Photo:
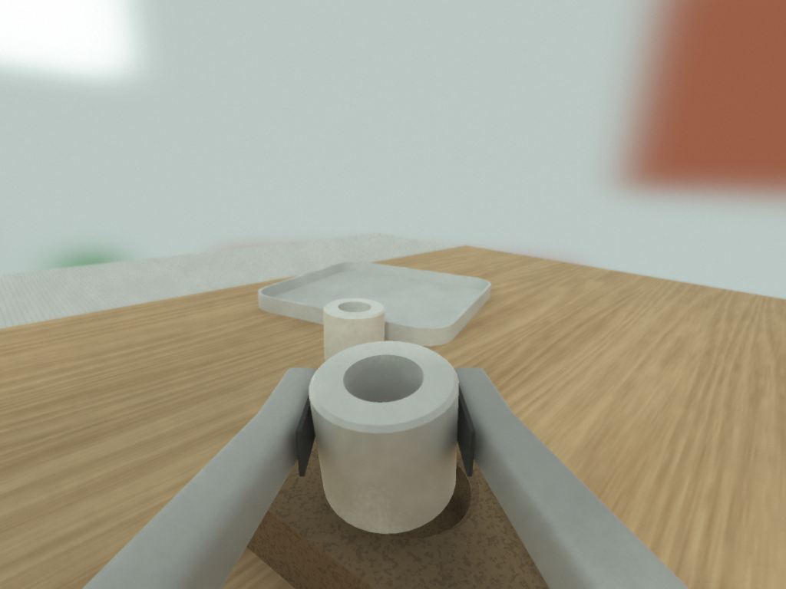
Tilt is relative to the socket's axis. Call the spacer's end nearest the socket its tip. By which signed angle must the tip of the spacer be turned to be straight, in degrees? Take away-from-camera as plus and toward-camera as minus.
-7.2°
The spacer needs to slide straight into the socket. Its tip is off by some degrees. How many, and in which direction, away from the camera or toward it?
7.2 degrees, away from the camera.
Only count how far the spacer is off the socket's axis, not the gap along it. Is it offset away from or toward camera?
Toward
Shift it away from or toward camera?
Away
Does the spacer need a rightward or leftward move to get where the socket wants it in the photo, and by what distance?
Rightward, 5.5 mm
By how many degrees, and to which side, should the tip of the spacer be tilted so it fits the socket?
4.2° to the left
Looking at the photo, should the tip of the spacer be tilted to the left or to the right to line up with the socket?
To the left.
